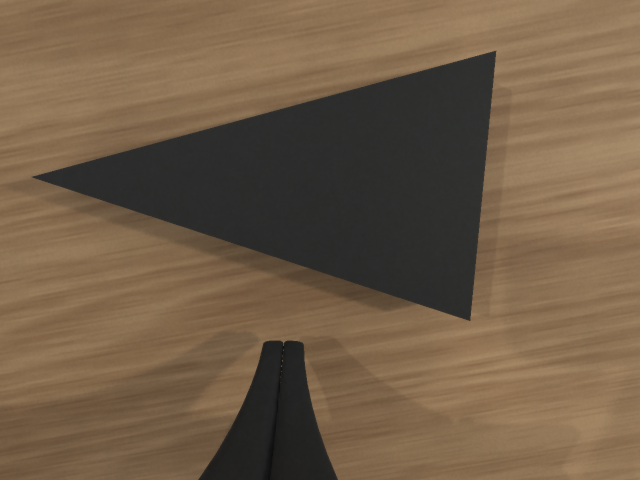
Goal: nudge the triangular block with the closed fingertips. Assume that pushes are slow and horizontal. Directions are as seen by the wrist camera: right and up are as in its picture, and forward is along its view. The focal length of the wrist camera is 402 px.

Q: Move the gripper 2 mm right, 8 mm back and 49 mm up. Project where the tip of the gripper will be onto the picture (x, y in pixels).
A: (289, 184)

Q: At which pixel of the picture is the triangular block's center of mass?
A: (331, 186)

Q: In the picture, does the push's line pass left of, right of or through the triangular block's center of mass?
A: Left of it

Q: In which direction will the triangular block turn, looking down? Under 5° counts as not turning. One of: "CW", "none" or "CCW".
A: CW

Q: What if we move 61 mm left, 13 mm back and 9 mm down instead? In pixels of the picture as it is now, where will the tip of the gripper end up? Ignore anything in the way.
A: (63, 388)
